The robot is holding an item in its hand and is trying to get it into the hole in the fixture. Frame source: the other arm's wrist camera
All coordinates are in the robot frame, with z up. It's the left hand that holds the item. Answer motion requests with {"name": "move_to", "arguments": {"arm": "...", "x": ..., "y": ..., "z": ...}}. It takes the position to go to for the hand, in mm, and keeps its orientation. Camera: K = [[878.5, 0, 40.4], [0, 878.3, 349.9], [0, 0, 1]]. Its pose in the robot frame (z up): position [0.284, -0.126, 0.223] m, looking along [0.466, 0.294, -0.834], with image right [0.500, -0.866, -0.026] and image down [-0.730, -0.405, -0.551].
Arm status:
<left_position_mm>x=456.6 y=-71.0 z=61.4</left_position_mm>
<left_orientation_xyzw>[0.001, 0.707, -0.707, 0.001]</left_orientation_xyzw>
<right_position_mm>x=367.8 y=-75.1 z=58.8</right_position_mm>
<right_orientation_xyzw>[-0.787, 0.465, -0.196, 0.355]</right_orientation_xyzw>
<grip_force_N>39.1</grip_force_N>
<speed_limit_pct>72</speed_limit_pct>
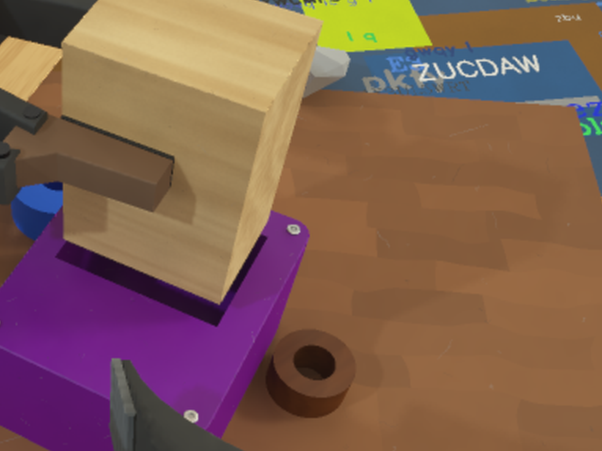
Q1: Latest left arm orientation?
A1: [0.001, 0.707, -0.707, 0.001]

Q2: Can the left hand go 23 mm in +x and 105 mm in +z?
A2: {"name": "move_to", "arguments": {"arm": "left", "x": 479.6, "y": -71.0, "z": 166.4}}
